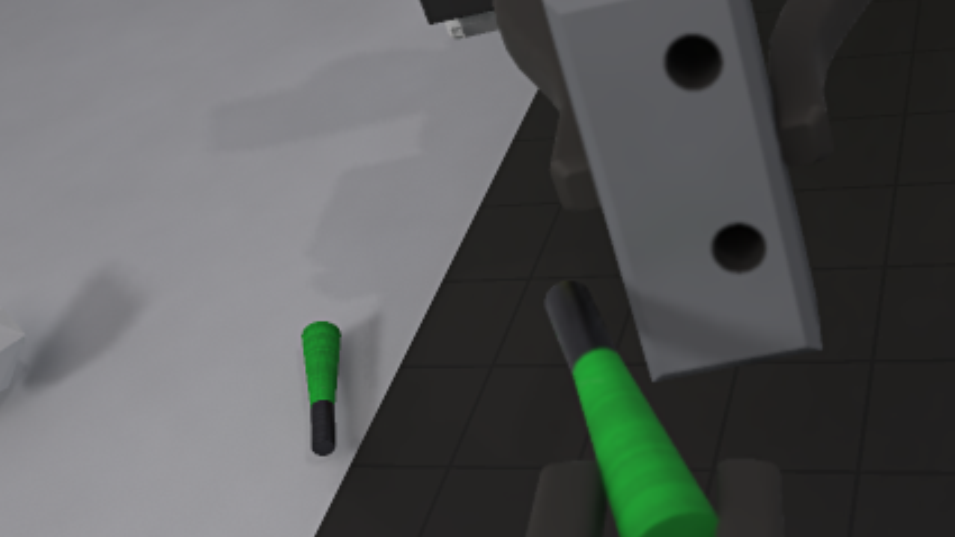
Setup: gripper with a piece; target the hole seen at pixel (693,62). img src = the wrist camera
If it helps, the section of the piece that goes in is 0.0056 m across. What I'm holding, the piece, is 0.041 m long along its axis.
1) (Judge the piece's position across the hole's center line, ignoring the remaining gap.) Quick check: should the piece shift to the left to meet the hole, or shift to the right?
It should shift to the right.

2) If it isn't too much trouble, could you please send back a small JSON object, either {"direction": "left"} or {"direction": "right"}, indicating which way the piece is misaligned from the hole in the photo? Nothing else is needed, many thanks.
{"direction": "left"}

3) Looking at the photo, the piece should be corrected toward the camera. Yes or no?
Yes

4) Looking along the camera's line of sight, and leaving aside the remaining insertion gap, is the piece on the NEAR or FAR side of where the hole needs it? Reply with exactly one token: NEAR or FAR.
FAR

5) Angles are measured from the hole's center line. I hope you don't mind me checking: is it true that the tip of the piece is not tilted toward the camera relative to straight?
No

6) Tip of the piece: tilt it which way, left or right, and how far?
24° to the right
